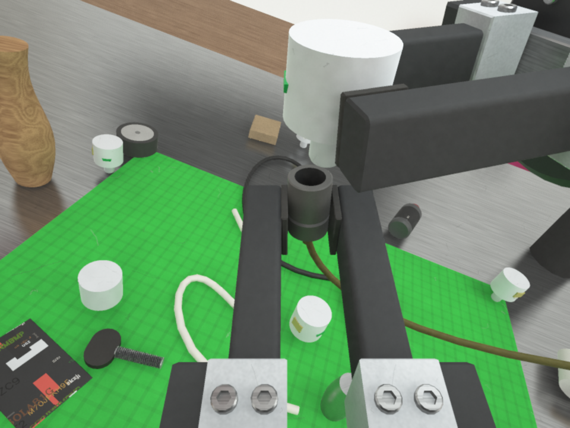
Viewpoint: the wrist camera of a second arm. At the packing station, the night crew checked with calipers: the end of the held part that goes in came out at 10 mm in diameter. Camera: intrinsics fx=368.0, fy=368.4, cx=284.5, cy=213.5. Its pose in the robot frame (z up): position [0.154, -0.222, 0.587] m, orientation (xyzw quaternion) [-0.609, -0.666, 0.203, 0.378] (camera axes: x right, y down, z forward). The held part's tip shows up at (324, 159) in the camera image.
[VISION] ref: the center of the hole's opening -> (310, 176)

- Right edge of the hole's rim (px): (326, 177)
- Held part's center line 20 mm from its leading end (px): (335, 96)
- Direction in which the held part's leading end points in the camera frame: [-0.07, 0.73, 0.68]
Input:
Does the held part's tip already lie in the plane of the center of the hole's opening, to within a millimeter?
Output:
No
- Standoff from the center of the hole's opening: 8.9 mm
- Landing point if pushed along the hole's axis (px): (322, 183)
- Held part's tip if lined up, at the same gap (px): (311, 153)
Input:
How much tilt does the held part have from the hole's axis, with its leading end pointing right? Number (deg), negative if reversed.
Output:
-4
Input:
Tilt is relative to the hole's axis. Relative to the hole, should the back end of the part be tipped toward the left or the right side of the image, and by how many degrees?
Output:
Toward the left side, 4 degrees
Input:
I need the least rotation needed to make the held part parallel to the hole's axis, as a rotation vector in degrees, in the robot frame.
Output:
[4, -2, 0]
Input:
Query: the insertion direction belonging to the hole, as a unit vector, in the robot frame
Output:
[0.00, 0.26, -0.97]
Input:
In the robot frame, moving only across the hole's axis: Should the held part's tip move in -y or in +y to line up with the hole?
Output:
-y
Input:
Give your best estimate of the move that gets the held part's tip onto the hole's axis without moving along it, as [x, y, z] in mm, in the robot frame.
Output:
[-3.7, -3.5, -0.9]
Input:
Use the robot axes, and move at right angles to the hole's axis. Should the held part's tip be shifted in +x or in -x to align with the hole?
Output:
-x
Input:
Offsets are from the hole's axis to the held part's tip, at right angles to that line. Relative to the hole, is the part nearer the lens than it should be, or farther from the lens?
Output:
Nearer
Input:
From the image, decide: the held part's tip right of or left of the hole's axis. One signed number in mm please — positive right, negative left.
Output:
4.1
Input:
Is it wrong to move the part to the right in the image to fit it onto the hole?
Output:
Yes
